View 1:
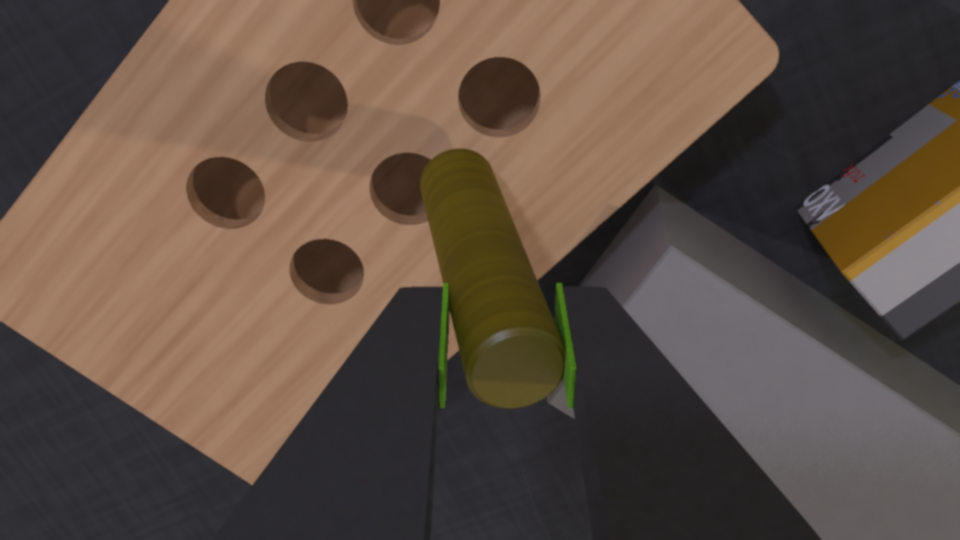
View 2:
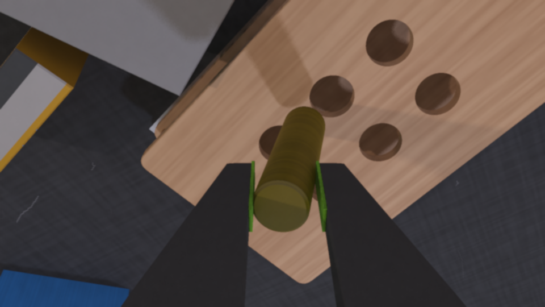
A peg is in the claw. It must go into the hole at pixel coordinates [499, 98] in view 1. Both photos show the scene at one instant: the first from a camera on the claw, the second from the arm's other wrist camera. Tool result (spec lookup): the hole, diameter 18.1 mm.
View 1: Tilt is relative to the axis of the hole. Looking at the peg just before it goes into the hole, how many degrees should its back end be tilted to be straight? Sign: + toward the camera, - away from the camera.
+5°

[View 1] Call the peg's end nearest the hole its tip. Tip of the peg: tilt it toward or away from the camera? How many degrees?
Away, 5°

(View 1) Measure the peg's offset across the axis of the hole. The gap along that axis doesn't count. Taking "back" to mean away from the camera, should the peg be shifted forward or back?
forward

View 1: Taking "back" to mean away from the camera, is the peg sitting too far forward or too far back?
too far back

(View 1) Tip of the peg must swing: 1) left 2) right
2

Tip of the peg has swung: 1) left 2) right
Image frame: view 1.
1

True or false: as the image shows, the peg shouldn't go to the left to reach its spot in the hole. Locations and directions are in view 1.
True

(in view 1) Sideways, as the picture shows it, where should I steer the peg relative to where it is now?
Further right

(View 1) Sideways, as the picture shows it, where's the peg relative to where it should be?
Too far left
